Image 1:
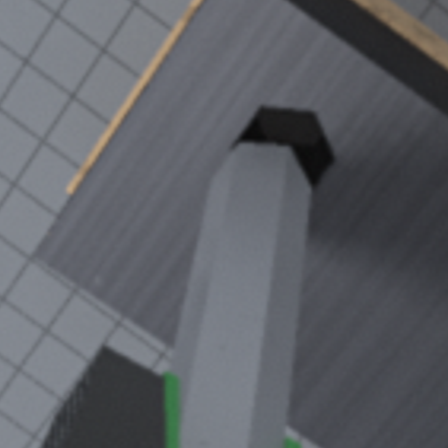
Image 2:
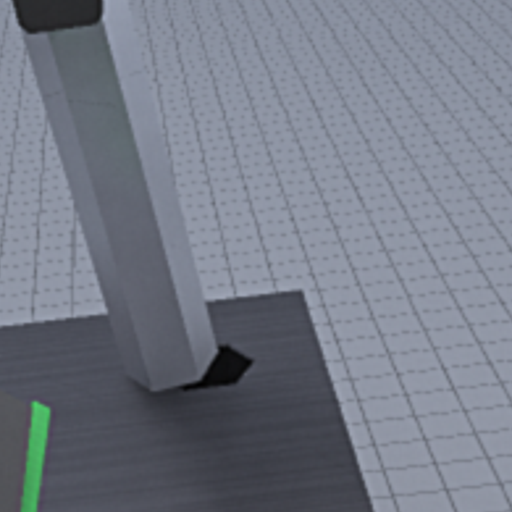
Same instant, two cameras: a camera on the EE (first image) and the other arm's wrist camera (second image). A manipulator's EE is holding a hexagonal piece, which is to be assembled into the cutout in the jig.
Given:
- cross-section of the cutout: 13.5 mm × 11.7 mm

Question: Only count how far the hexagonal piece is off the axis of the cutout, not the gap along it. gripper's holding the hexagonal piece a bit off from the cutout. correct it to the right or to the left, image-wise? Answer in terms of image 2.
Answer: to the right
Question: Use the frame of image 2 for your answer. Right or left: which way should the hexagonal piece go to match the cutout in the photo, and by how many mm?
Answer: Right, 5 mm
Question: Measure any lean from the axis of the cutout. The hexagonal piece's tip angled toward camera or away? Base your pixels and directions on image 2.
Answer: away
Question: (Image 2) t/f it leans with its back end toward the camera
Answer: true
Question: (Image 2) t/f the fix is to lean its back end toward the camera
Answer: false
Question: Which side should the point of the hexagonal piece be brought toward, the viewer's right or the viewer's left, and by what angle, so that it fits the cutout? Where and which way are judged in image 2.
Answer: The viewer's left, 7°
